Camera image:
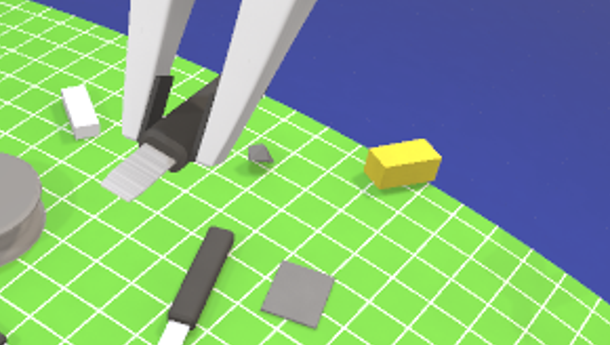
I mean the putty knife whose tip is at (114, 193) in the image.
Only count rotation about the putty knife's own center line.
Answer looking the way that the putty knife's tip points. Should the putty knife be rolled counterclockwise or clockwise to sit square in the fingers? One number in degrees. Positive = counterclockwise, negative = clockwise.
-14

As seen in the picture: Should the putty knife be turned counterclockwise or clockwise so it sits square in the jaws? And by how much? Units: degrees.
Counterclockwise, 14°

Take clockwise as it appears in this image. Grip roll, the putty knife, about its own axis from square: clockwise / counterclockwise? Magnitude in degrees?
Clockwise, 14°
